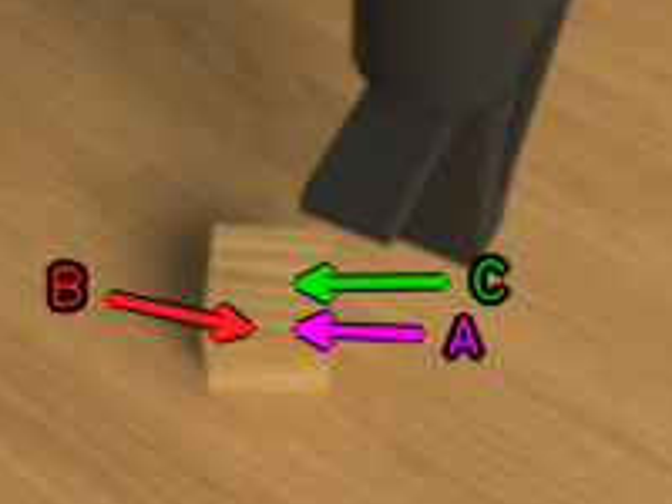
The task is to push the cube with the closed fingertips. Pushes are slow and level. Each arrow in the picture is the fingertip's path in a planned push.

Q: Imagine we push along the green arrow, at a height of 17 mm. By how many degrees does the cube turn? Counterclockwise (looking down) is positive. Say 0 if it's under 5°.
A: 22
